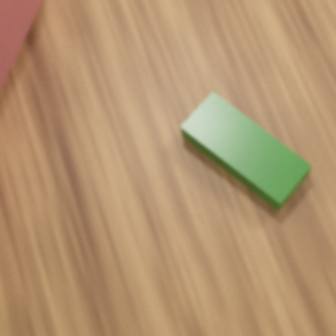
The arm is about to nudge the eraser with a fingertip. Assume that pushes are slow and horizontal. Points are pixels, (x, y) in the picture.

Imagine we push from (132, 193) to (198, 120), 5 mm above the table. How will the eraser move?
It slides, and turns clockwise by about 25° (seen from above).
